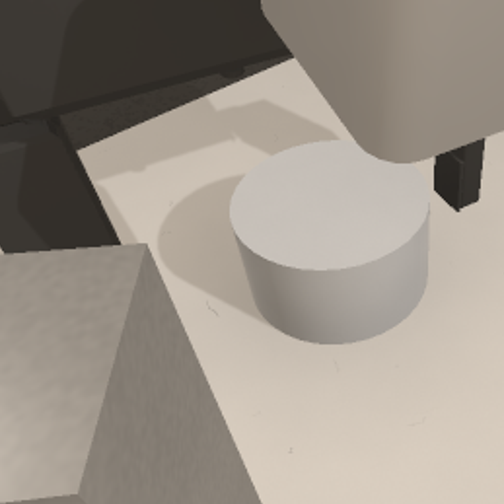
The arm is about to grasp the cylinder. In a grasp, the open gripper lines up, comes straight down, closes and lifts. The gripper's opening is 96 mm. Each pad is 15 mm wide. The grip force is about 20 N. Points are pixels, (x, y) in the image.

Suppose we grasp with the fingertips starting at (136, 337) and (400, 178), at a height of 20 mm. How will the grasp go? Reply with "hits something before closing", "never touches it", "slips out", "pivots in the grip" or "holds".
holds
